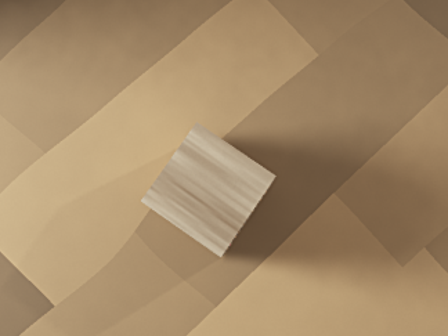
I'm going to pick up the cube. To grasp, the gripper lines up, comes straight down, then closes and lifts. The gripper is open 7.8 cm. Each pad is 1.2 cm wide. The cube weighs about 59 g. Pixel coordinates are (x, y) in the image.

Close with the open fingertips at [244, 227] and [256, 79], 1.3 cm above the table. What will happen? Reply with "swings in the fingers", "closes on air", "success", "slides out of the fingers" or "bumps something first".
bumps something first
